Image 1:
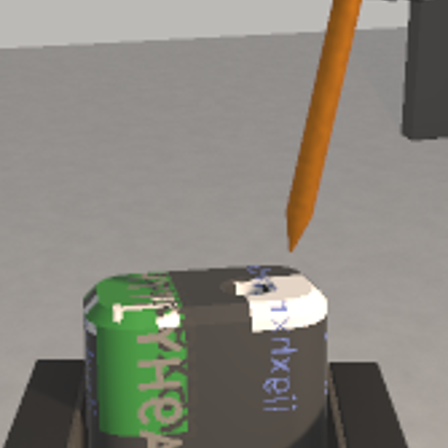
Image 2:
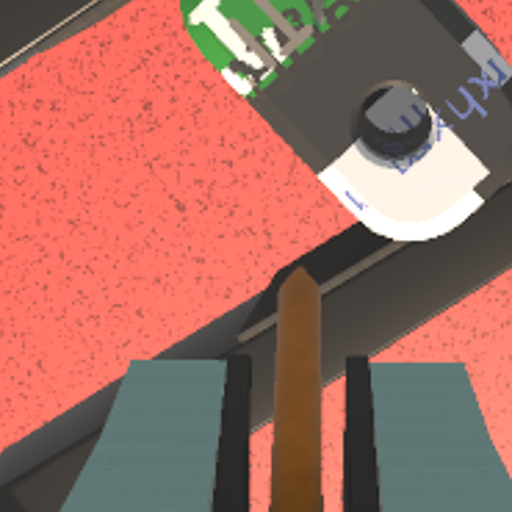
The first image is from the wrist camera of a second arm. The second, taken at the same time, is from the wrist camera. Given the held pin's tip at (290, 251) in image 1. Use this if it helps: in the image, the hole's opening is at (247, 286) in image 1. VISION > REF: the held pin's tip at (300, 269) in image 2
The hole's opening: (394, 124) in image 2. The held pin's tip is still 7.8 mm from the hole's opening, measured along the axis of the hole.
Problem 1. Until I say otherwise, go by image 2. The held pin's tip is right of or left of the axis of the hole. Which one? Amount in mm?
Left, 6.9 mm
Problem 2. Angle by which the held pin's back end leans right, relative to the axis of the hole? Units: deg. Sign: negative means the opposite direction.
3
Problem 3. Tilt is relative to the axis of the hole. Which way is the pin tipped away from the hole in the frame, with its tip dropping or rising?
rising
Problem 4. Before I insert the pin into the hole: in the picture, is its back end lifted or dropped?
Dropped
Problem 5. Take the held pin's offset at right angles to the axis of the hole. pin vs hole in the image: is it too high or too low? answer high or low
low
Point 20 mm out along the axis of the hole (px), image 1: (245, 127)
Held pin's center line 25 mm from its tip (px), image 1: (340, 32)
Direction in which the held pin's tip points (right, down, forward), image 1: [-0.19, 0.95, 0.24]
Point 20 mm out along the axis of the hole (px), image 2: (391, 159)
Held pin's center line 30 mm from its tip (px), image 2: (296, 483)
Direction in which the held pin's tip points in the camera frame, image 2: [-0.04, -0.36, 0.93]
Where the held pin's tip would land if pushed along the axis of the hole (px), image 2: (306, 249)
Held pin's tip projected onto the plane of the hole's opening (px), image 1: (290, 318)
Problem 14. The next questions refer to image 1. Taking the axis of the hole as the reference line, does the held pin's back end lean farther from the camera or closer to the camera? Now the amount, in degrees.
Closer, 4 deg
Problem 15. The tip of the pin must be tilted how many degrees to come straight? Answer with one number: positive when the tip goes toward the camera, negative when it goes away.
+4°
